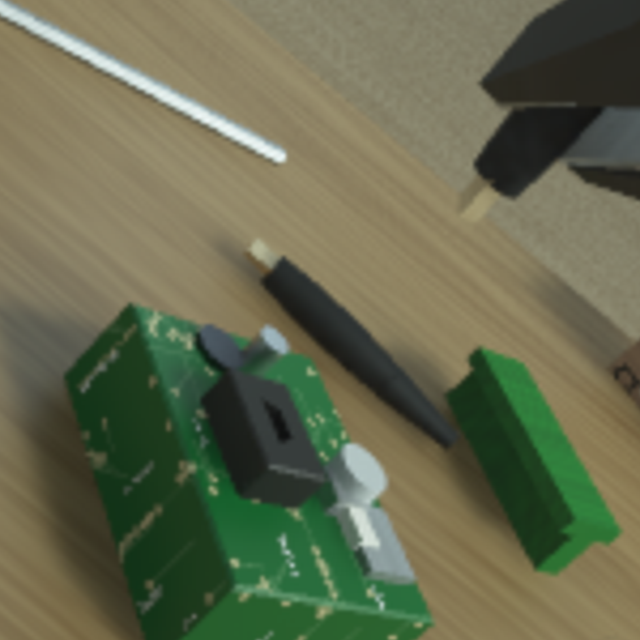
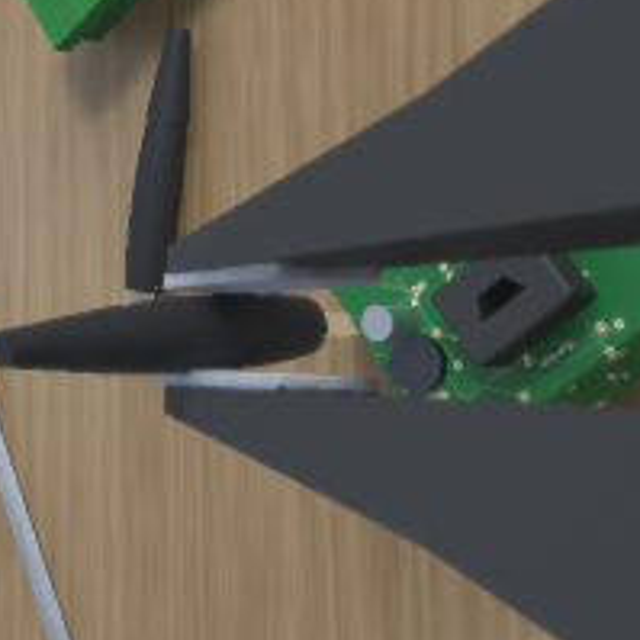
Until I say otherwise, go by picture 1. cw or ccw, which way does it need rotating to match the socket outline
ccw
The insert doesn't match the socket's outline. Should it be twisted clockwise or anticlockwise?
anticlockwise
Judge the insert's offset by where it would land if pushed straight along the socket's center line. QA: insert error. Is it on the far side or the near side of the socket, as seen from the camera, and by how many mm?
Near side, 6 mm
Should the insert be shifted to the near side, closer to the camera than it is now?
No
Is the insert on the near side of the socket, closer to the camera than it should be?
Yes
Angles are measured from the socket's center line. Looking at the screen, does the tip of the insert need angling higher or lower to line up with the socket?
Higher
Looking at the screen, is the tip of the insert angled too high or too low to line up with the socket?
Too low
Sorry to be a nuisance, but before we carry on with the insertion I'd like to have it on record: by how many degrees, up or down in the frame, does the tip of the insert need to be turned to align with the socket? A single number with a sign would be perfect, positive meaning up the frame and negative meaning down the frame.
+3°
